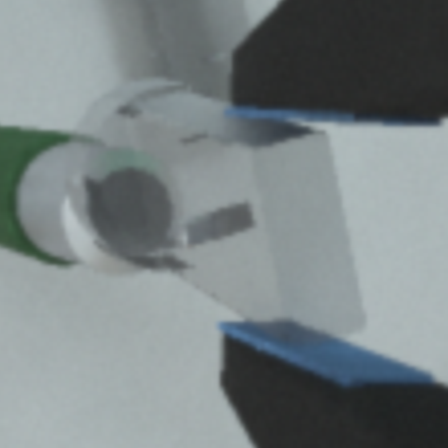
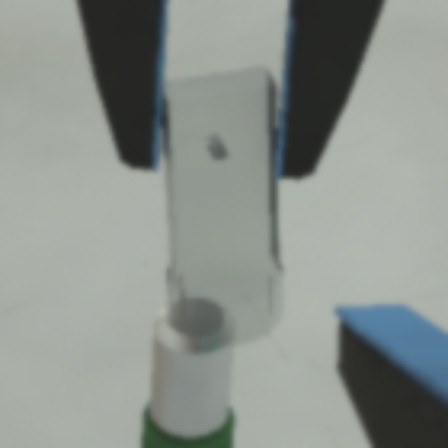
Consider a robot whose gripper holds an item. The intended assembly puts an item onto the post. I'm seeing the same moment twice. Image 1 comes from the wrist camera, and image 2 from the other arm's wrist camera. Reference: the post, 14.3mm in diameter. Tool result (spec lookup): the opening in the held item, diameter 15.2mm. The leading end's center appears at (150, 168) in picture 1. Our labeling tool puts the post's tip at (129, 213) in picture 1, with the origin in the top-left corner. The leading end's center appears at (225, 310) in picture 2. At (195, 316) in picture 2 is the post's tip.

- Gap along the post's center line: 2.7 mm

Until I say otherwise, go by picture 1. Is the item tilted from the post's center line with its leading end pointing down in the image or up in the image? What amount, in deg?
Up, 5 degrees

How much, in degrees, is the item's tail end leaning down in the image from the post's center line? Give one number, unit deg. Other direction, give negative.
5
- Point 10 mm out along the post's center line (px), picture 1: (162, 221)
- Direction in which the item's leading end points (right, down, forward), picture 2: [0.01, 0.92, 0.39]

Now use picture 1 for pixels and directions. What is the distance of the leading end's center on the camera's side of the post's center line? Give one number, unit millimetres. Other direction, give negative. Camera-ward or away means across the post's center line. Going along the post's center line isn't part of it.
-0.3
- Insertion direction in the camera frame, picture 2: [-0.08, 0.90, 0.43]
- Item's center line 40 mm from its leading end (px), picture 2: (219, 107)
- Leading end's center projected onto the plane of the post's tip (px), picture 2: (225, 323)
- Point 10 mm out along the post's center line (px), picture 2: (198, 270)
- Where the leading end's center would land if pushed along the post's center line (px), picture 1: (141, 167)

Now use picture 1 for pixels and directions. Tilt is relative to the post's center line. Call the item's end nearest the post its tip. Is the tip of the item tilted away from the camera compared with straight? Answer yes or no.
yes

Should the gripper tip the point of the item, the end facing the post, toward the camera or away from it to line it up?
Toward the camera
